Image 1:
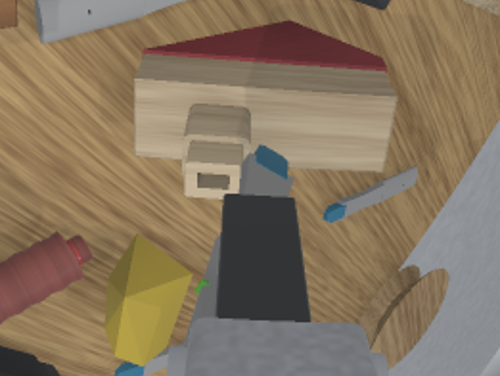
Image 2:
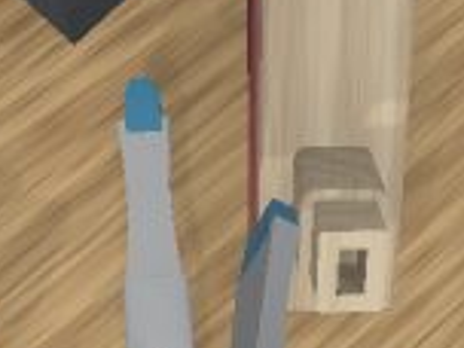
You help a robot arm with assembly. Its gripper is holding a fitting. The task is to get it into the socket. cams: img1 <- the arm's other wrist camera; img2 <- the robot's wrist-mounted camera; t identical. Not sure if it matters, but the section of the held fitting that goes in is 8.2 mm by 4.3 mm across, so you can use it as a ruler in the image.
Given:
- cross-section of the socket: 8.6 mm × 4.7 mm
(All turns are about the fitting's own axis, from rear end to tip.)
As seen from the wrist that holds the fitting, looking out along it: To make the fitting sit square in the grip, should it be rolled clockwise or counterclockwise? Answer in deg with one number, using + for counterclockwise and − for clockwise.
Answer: +25

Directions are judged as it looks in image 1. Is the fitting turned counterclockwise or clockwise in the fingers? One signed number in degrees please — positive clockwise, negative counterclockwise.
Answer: +25
